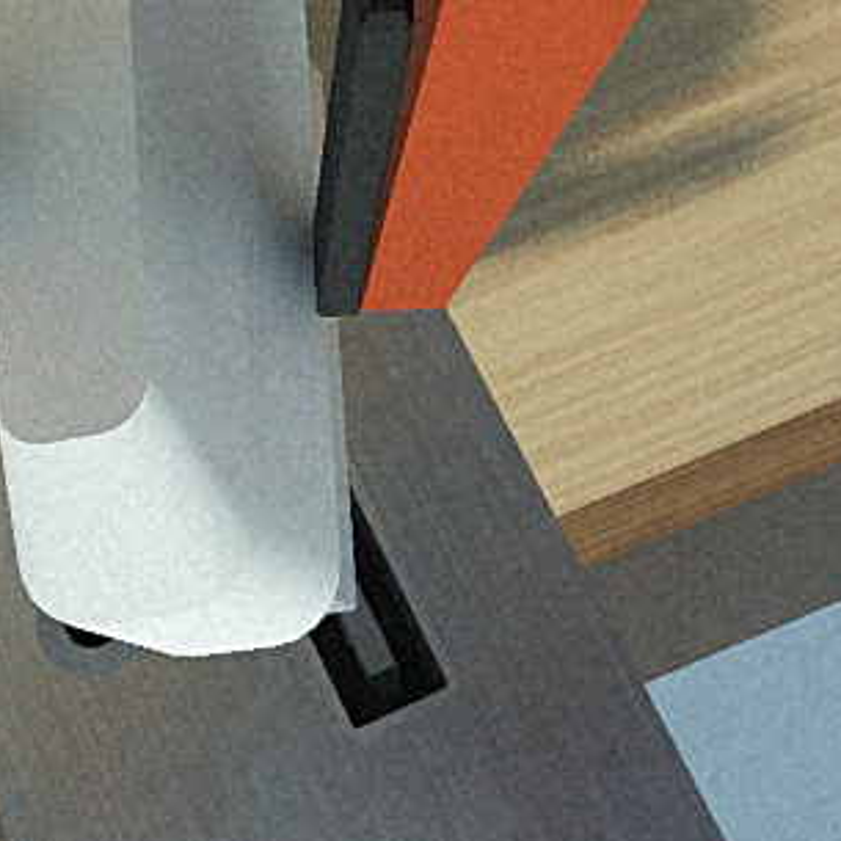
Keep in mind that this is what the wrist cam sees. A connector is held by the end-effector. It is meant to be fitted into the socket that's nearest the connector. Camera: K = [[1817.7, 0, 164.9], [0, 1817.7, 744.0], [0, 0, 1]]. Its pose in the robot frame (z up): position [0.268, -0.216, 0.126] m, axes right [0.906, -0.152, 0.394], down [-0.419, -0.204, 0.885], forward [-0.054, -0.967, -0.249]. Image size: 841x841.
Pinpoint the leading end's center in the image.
[282, 347]
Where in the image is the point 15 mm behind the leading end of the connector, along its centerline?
[183, 271]
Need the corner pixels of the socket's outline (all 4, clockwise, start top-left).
[176, 357], [266, 314], [450, 686], [354, 731]
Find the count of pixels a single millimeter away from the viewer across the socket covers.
12.3
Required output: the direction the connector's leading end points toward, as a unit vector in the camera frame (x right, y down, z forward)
[0.41, 0.07, 0.91]
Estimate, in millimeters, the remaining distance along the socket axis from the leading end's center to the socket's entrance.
30.9 mm
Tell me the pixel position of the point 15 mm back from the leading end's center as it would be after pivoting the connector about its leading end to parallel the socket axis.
[250, 233]
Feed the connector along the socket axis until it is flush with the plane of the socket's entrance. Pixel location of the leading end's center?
[327, 509]
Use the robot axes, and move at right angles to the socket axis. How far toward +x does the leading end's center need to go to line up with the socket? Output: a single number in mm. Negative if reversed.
-1.5
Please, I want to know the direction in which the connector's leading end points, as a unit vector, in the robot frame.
[0.29, -0.96, 0.00]
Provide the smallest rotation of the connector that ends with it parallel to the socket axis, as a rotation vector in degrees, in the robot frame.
[0, 0, -16]
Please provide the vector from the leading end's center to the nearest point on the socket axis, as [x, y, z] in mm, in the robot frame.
[-1.5, 0.0, -0.1]
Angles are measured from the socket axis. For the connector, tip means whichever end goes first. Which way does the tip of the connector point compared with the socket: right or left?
Right
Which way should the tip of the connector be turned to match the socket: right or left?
Left
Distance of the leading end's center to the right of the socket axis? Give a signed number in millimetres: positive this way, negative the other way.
1.5
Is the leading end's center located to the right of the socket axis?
Yes
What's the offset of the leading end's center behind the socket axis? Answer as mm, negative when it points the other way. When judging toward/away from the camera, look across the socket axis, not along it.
0.1
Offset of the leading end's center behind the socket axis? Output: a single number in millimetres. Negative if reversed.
0.1
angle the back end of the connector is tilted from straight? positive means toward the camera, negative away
+2°
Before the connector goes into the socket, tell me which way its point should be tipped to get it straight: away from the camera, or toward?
Toward
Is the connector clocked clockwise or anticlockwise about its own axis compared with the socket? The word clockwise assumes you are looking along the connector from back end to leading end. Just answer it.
Clockwise
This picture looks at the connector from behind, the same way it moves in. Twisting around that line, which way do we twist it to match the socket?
Counterclockwise.
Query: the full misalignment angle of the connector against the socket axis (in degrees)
16
